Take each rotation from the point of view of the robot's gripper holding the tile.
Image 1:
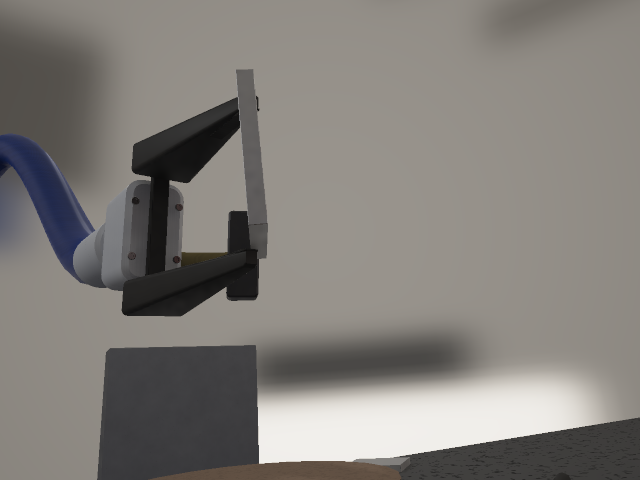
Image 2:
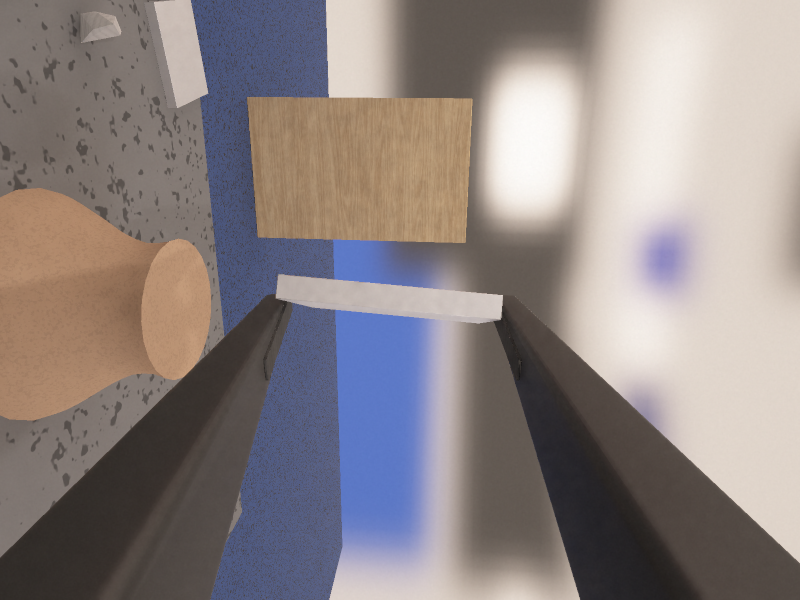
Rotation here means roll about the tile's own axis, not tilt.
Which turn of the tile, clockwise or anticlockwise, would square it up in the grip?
anticlockwise
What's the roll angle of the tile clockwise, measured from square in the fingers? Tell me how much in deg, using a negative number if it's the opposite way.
+5.4
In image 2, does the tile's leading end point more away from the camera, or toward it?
away
